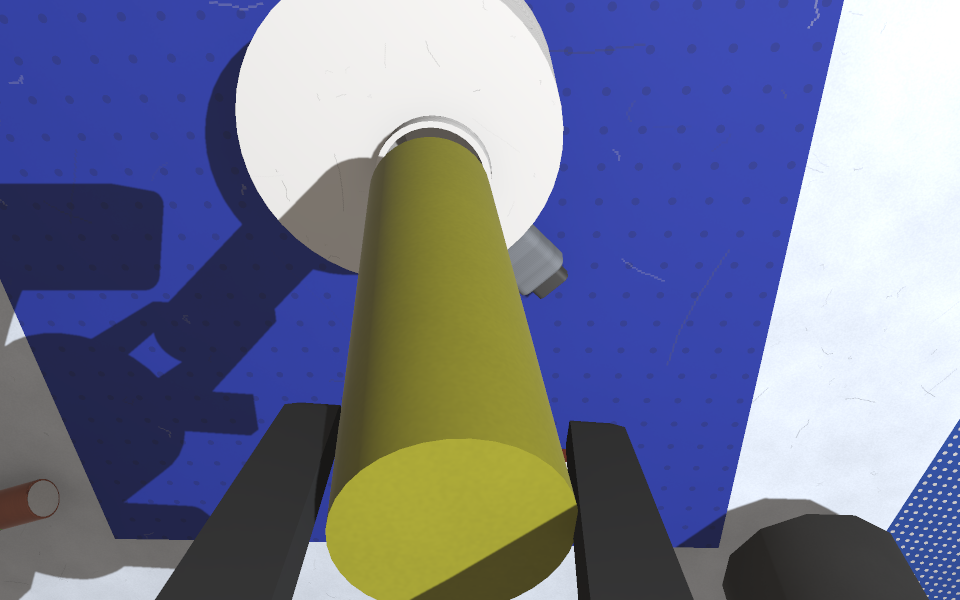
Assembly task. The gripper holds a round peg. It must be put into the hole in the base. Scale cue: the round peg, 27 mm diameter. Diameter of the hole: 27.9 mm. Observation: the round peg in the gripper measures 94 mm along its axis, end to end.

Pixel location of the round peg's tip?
[430, 196]
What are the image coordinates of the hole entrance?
[433, 178]
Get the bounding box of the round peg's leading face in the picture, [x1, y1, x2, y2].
[369, 137, 490, 250]
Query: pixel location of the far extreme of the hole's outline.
[421, 223]
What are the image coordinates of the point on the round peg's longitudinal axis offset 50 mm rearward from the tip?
[438, 315]
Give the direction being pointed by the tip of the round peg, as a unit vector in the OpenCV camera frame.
[-0.09, -0.52, 0.85]
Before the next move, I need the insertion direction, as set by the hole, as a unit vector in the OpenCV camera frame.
[0.04, -0.52, 0.85]
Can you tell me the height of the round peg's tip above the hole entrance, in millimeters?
32 mm
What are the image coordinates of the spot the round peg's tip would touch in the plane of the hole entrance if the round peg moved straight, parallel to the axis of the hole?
[442, 148]
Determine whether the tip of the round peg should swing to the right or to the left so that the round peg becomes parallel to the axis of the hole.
right
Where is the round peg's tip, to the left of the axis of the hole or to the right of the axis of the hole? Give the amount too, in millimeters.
0 mm
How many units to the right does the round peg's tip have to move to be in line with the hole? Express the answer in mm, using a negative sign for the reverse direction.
0
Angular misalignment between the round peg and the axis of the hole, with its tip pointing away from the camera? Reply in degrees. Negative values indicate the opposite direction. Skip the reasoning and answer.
+2.2
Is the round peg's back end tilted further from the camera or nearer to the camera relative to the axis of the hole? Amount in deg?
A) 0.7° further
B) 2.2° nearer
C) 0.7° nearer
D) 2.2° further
B
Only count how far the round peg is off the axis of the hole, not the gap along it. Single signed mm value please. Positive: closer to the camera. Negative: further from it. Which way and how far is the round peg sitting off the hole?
9
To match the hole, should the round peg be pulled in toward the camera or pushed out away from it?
Pushed out
